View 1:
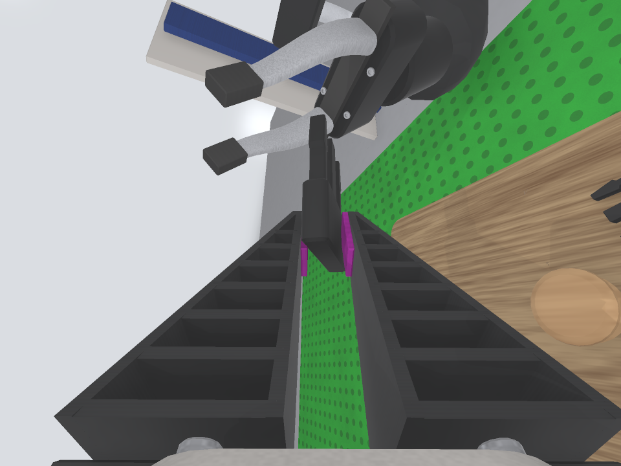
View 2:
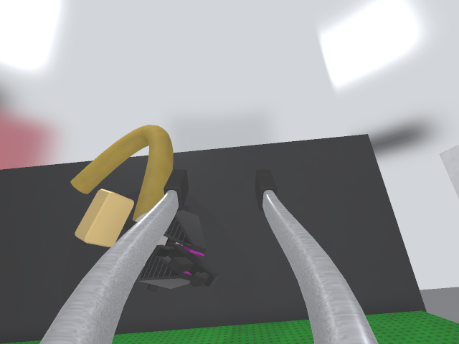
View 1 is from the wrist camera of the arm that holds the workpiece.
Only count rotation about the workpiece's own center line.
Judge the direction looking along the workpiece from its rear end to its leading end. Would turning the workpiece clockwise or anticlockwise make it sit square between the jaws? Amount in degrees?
14 degrees clockwise
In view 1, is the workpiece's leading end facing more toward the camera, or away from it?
away
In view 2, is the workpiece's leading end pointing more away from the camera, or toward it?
toward
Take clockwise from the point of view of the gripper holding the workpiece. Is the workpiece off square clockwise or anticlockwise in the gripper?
anticlockwise
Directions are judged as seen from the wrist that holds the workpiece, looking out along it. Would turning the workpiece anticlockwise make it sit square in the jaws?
no
